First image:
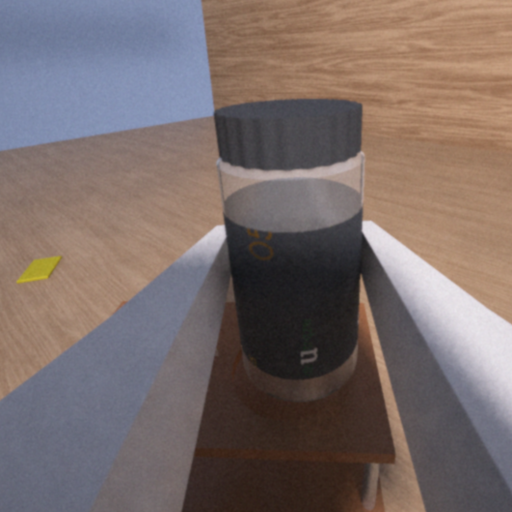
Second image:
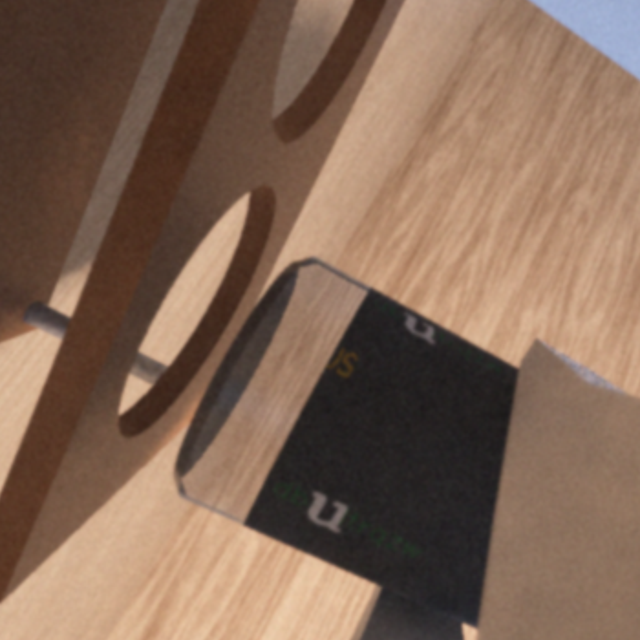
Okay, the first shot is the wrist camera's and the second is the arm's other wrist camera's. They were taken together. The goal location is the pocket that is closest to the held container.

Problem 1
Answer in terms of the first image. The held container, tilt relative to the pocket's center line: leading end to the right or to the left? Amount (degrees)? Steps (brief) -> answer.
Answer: Leading end at (300, 352)
50 mm back along its center line: (294, 236)
If it were straight, that would be at (296, 236)
The difference has a component of 2.2 px to the left
At about 3.1 px/mm, that's 2.2 / 3.1 = 0.7 mm
Its rear end leans asin(0.7 / 50) = 1° that way, so its leading end points to the right
Final answer: Right, 1 deg
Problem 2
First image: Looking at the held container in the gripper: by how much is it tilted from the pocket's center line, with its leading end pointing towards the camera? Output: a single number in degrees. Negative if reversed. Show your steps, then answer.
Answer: If it were straight, the held container would be seen about 43° from end-on
It's seen about 43° from end-on
Its rear end leans 43 - 43 = 0°
Final answer: 0
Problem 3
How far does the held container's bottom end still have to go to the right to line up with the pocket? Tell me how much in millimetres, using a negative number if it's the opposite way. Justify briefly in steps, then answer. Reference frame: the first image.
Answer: Leading end at (300, 352), pocket at (288, 365)
Gap along the axis ≈ 8.7 mm
Pushed straight in, it lands at (300, 369)
Its miss has a component of 12.3 px to the right
Scale that way ≈ 2.55 px/mm
Offset = 12.3 / 2.55 = 4.8 mm
Final answer: -4.8
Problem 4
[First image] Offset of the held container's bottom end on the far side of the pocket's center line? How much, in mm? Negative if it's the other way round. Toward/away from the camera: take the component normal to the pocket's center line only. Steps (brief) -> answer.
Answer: The first image: leading end at (300, 352), pocket at (288, 365)
The second image: leading end at (240, 369), pocket at (204, 312)
Let g be the gap along the axis, d the offset away from the first image's camera, and s the offset to the right in the first image
s ≈ 4.8 mm
In the first image it looks 4.0 mm out along the axis: 0.66 g + 0.75 d - 0.02 s = 4.0
In the second image it looks 8.6 mm out along the axis: 0.98 g + 0.19 d + 0.09 s = 8.6
Solving: g = 8.8 mm, d = -2.3 mm
Final answer: -2.3
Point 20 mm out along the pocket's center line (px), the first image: (286, 326)
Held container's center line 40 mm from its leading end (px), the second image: (460, 479)
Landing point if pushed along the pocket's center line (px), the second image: (187, 342)
